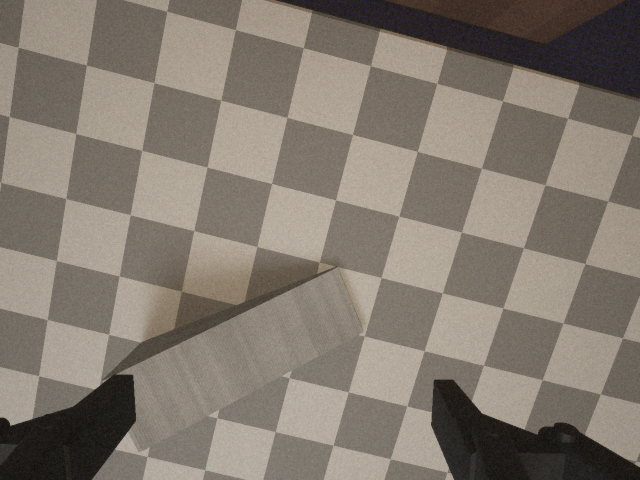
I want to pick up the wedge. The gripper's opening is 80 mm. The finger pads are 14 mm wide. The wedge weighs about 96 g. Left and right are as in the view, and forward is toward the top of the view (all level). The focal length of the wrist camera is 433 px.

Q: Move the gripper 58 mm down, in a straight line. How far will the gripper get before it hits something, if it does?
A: All the way

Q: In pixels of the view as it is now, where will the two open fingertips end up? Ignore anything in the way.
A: [196, 322] and [396, 325]

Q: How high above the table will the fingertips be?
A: 60 mm
